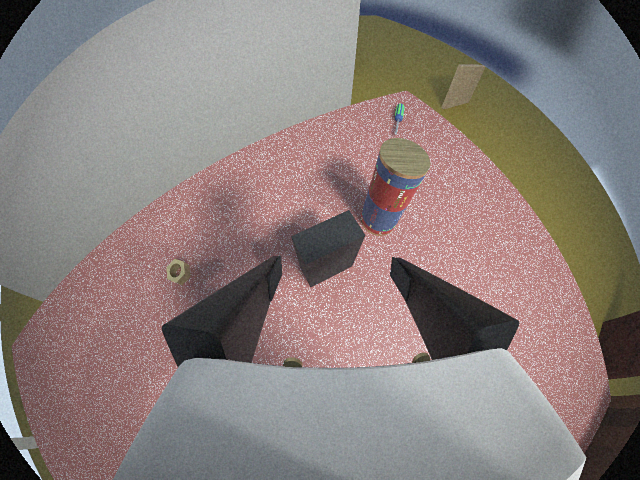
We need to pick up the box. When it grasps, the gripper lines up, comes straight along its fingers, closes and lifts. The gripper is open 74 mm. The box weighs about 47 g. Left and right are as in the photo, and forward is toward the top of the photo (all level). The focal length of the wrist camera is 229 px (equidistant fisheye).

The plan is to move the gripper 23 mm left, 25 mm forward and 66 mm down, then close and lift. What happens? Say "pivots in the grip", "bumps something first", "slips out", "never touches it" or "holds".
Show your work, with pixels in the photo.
Open fingertips: (271, 260) and (346, 262)
Their height above the table: 77 mm
Way in: clear.
The fingers overlap it by 22 mm from their tips.
They meet a corner or a slope.
That's too steep for friction to hold.
Answer: slips out

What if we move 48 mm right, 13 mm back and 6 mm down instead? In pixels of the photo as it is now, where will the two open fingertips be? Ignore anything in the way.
(352, 285) and (448, 282)

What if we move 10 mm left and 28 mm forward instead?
(270, 227) and (372, 229)
